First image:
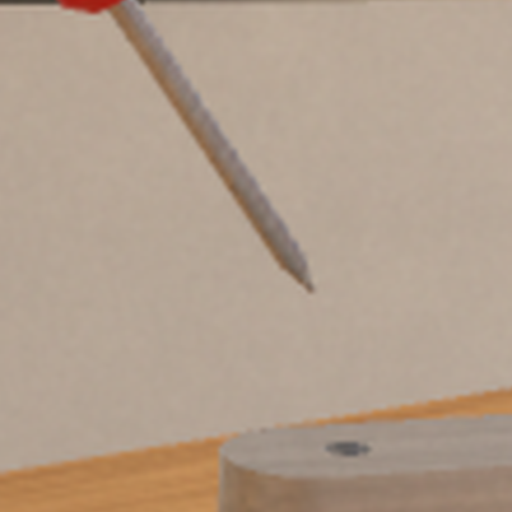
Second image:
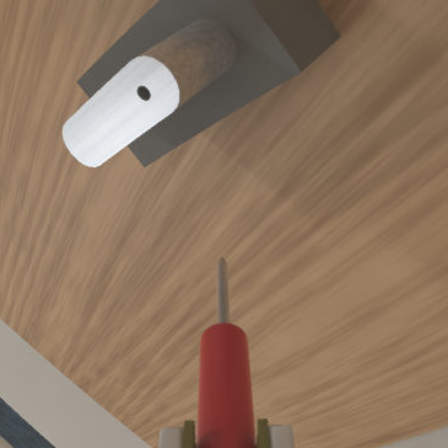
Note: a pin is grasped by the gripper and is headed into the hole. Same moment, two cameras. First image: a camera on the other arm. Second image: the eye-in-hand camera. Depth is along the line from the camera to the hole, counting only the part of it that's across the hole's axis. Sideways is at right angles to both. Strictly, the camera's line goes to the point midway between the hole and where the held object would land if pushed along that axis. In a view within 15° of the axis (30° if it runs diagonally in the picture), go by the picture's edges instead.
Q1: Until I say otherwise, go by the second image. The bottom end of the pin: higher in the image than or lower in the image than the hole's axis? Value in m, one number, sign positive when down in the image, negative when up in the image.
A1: 0.042
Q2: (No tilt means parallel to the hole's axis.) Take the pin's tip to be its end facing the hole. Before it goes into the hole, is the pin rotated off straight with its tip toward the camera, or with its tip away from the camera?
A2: It's rotated with its tip away from the camera.
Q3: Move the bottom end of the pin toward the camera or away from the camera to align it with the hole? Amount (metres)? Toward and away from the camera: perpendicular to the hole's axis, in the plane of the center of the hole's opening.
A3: Toward, 0.019 m
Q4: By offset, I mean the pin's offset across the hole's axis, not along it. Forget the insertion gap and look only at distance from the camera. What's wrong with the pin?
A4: Too far from the camera.
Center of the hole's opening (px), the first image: (347, 448)
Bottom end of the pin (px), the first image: (314, 292)
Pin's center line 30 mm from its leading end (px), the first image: (150, 46)
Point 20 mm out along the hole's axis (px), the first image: (360, 223)
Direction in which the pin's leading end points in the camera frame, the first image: [0.46, 0.82, 0.33]
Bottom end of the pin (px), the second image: (221, 257)
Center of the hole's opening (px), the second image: (143, 93)
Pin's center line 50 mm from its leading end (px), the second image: (224, 381)
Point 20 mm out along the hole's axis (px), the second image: (88, 134)
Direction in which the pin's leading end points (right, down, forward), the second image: [0.00, -0.53, 0.85]
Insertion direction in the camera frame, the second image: [0.51, -0.66, 0.56]
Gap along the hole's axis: 0.003 m
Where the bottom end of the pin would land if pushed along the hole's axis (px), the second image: (227, 250)
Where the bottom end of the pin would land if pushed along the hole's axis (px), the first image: (312, 319)
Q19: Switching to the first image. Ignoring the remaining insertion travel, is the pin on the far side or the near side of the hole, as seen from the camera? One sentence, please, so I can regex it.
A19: It is on the far side.
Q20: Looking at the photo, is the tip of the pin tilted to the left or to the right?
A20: To the right.
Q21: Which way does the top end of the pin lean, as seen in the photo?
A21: Left
